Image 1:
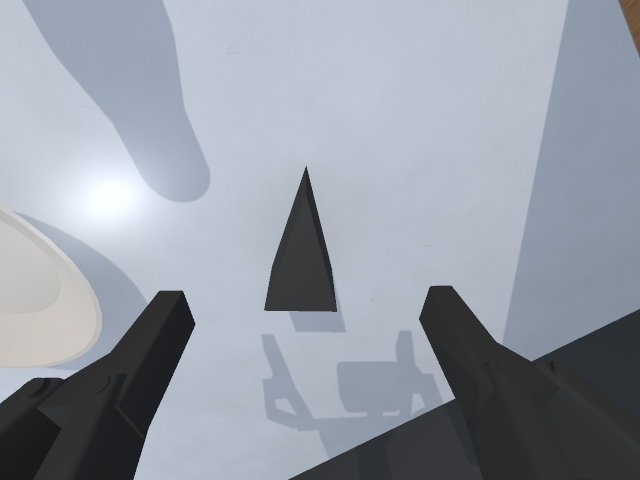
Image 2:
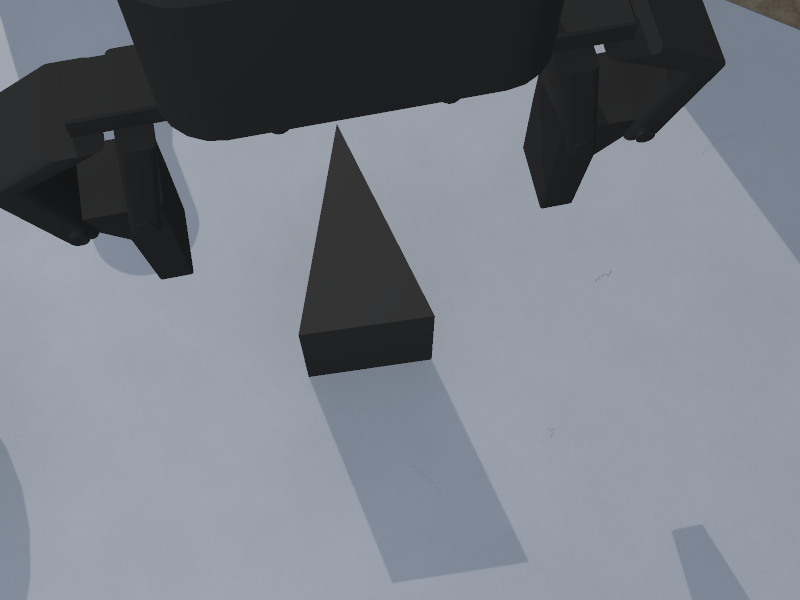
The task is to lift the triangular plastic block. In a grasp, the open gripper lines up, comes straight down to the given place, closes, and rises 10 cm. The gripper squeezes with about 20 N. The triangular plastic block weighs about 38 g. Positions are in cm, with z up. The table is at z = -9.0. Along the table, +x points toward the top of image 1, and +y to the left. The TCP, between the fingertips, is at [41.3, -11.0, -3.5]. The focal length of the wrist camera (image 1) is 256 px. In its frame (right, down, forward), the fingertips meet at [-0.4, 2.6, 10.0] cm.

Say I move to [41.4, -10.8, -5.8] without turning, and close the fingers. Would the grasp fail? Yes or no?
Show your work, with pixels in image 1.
Open fingertips: [204, 268] and [400, 266]
Their height above the table: 3.2 cm
Way in: clear.
The fingers overlap it by 0.4 cm from their tips.
Width at the pads: 2.7 cm
Once gripped, the pads press on it about 15° from head-on.
Weight: about 38 g
Center of mass: [302, 256], 0.4 cm horizontally from the middle of where it's gripped
The pads can hold that.
Answer: No
